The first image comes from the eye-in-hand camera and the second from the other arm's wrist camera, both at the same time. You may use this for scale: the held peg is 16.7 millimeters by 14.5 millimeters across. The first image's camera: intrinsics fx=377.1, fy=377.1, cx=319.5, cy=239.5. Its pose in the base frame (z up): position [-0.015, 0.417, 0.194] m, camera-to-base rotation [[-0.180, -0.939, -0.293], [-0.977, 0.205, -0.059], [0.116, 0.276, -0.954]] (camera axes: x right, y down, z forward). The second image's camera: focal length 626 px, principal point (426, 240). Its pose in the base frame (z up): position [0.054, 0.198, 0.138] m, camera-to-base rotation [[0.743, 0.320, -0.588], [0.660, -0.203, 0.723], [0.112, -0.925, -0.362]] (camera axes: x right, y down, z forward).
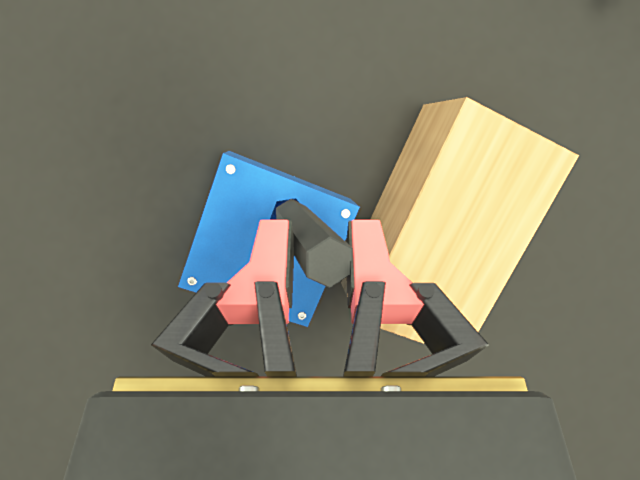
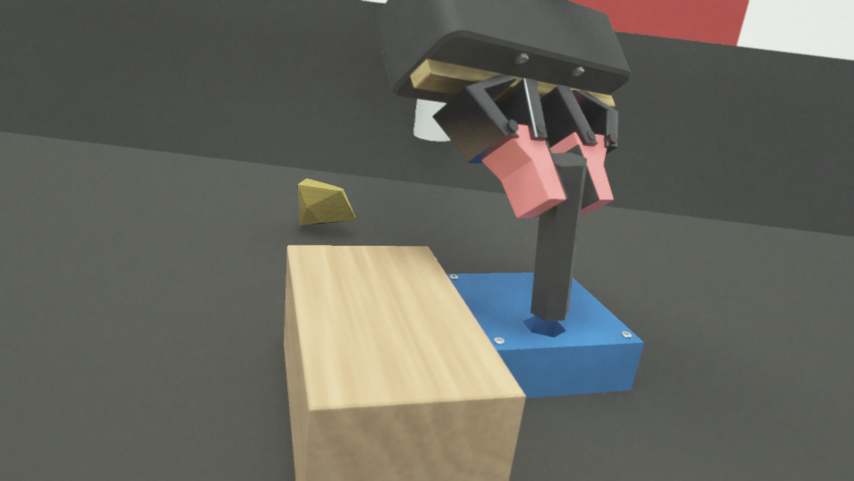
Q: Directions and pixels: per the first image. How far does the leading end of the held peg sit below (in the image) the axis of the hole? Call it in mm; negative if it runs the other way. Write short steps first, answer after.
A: Tip at (291, 215), hole at (288, 216)
Gap along the axis ≈ 7.9 mm
Pushed straight in, it lands at (290, 212)
Its miss has a component of 3.7 px up in the image
Scale that way ≈ 2.0 px/mm
Offset = 3.7 / 2.0 = 1.8 mm
Final answer: -1.8
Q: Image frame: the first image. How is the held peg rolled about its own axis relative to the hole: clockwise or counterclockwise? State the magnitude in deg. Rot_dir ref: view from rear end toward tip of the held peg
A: 22° counterclockwise
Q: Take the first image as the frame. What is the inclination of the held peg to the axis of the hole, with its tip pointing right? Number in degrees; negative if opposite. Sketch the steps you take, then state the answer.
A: Tip at (291, 215)
50 mm back along its center line: (316, 246)
If it were straight, that would be at (297, 246)
The difference has a component of 18.8 px right
At about 2.89 px/mm, that's 18.8 / 2.89 = 6.5 mm
Its rear end leans asin(6.5 / 50) = 7° that way, so its tip points left
Final answer: -7
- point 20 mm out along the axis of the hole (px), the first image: (290, 225)
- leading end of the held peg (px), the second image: (549, 312)
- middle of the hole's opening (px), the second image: (544, 326)
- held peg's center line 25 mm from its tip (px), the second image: (555, 259)
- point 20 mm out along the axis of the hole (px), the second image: (552, 284)
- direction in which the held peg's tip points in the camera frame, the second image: [-0.01, 0.90, 0.44]
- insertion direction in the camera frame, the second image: [-0.11, 0.93, 0.36]
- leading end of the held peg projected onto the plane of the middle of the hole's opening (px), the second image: (546, 328)
